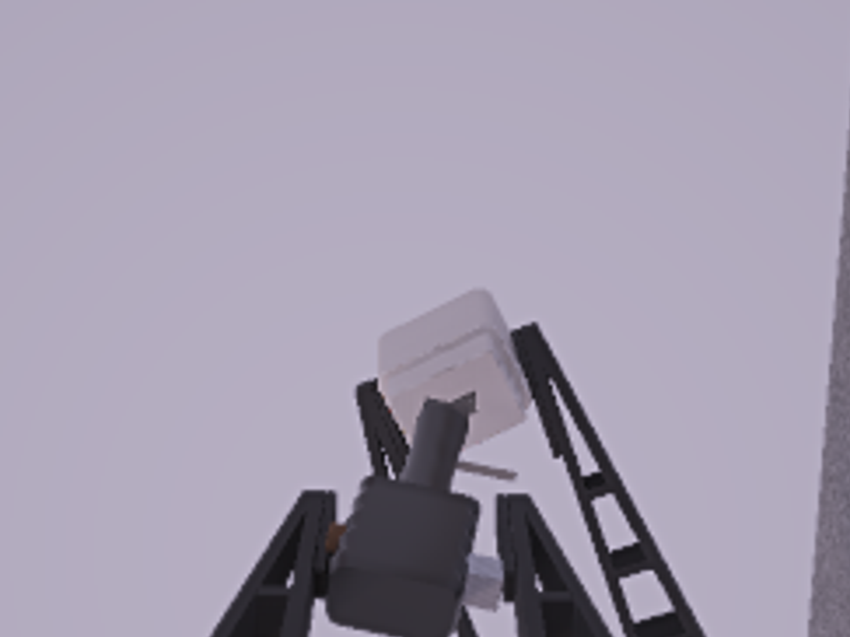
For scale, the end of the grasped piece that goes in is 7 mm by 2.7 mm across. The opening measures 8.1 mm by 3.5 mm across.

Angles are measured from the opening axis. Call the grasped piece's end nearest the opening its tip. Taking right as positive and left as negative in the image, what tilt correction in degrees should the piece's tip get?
-9°

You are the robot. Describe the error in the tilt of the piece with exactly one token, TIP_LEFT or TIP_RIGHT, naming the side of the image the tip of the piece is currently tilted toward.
TIP_RIGHT

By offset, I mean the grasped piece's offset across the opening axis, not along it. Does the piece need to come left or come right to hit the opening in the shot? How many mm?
Right, 1.5 mm

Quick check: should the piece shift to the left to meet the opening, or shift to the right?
It should shift to the right.

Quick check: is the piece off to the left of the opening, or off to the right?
It's off to the left.

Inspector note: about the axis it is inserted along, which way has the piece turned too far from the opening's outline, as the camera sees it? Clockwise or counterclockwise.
clockwise

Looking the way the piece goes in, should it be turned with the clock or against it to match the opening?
Against it

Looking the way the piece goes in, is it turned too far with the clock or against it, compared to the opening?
With it

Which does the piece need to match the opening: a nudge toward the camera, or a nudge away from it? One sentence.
It needs a nudge away from the camera.

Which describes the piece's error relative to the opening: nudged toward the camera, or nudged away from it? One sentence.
It's nudged toward the camera.

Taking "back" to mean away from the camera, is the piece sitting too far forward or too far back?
too far forward
